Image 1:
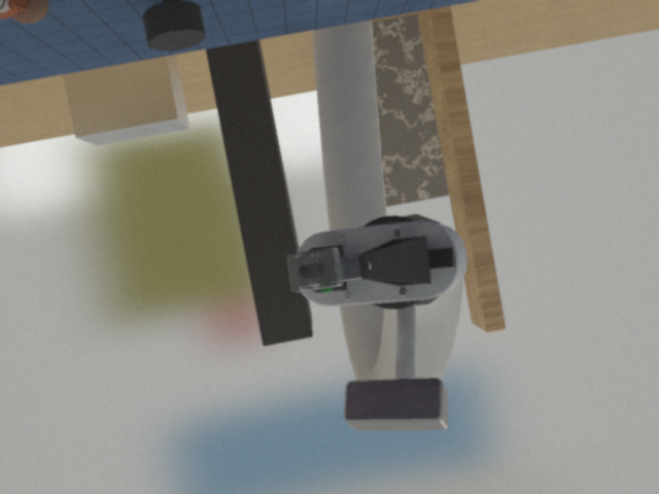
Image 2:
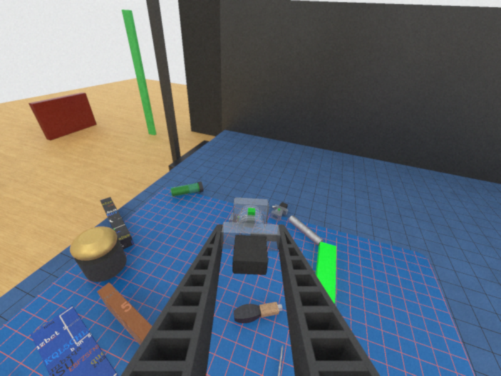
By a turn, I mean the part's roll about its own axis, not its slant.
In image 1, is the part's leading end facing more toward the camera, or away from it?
Toward
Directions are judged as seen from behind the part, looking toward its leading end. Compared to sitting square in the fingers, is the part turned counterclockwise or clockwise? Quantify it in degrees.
4 degrees clockwise
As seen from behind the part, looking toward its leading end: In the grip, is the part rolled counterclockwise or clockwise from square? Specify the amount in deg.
4 degrees clockwise
